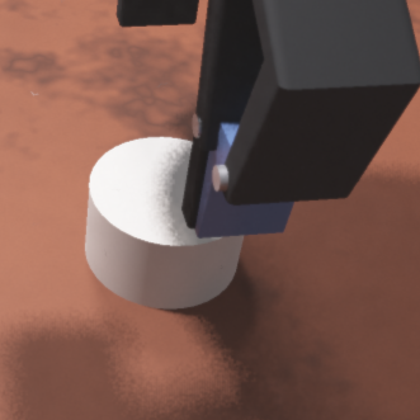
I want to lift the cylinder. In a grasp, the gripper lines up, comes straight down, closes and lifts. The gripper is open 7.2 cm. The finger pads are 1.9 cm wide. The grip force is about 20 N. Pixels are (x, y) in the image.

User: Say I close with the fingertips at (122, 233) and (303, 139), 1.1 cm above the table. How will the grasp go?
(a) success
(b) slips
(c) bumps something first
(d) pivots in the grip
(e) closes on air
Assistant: c
